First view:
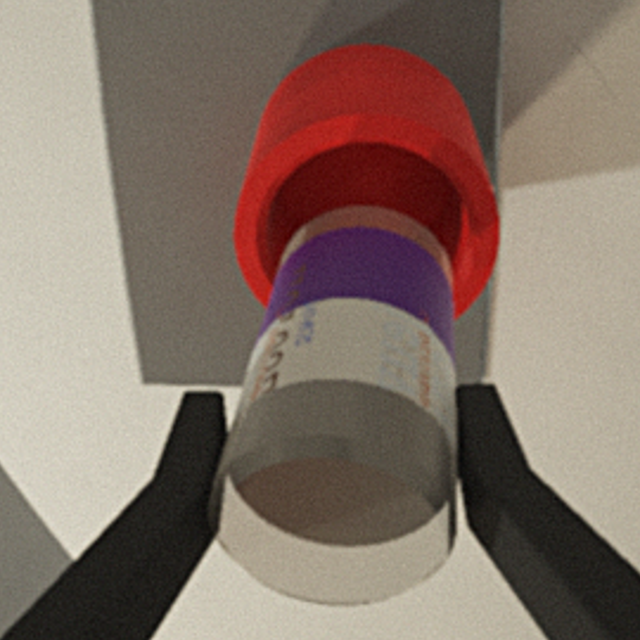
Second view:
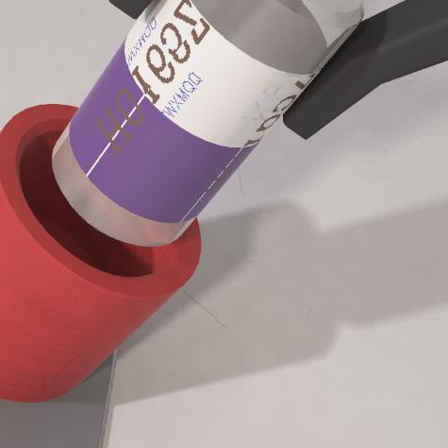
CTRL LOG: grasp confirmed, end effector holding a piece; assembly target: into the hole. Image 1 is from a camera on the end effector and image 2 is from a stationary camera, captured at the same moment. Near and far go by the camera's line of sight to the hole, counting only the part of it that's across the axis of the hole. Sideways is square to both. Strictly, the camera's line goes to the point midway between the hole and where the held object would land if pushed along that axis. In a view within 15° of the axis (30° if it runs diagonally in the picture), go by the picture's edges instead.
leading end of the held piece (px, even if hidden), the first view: (366, 278)
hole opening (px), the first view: (367, 240)
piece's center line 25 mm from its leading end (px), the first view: (356, 352)
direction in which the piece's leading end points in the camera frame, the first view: [0.10, -0.36, 0.93]
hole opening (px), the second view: (104, 196)
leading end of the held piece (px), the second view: (118, 190)
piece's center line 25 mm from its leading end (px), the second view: (175, 114)
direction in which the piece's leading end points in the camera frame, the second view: [-0.55, 0.59, 0.59]
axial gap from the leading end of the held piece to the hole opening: 7 mm
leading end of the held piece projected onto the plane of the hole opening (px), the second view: (101, 209)
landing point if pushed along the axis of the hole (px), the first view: (366, 260)
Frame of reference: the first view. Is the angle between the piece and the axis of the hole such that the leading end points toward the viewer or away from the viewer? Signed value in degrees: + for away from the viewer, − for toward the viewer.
0
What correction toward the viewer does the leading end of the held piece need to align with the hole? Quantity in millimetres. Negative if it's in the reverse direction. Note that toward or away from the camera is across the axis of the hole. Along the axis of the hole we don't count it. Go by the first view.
5
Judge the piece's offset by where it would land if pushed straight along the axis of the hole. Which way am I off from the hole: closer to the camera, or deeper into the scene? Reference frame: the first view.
Deeper into the scene.
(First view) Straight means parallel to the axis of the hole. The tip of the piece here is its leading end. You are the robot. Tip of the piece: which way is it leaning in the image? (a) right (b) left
a
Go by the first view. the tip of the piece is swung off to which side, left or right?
right
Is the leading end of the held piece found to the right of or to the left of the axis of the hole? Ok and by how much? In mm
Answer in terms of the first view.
0 mm
